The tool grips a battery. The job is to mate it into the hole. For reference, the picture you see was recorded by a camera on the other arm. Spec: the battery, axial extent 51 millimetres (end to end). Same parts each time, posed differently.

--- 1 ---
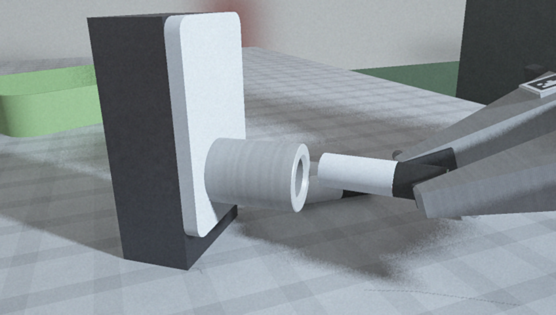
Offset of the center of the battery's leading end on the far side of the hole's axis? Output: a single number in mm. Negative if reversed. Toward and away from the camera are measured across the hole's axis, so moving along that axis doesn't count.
16.9

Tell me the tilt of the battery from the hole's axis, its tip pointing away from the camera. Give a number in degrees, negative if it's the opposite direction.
6

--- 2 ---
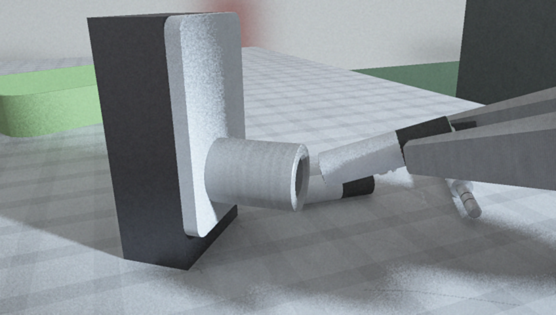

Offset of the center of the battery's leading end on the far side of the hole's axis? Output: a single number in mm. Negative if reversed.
4.6

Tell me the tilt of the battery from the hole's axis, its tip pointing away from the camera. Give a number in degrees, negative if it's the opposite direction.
-1

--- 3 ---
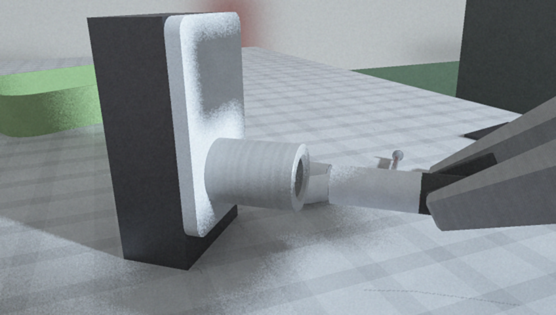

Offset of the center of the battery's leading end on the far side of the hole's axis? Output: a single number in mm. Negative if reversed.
-9.5

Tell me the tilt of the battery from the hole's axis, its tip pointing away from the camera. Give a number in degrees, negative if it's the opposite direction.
1

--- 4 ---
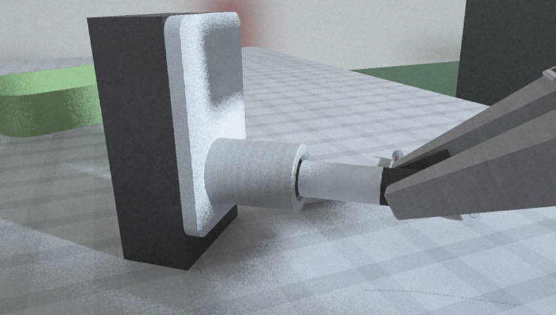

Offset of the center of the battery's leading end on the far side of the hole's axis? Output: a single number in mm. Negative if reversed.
0.0

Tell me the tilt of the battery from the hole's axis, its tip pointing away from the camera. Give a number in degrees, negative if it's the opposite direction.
0

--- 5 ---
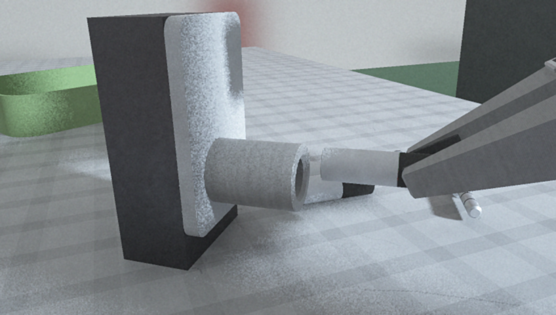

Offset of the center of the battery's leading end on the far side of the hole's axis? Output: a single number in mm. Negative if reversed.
15.8

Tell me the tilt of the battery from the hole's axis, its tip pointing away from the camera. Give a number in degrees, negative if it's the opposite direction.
-2

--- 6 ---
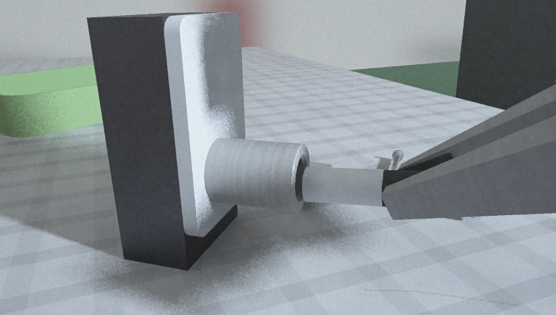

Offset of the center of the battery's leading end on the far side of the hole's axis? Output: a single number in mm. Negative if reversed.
6.1

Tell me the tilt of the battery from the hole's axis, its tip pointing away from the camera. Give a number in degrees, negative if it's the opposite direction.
1

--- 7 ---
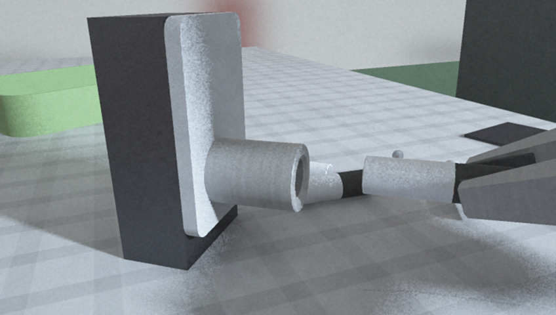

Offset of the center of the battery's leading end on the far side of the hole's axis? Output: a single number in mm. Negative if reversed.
-2.0

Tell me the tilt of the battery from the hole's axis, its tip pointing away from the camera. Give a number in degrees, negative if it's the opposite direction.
0

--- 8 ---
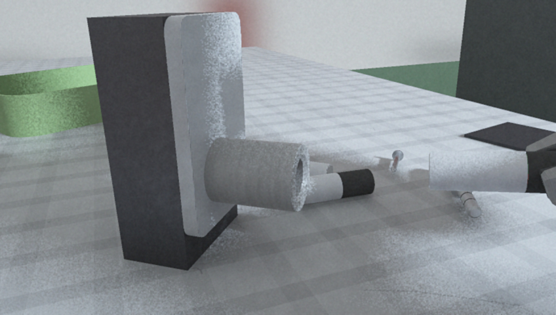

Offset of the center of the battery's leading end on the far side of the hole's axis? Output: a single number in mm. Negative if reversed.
2.6

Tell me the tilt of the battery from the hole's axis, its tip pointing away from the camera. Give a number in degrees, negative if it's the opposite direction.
4
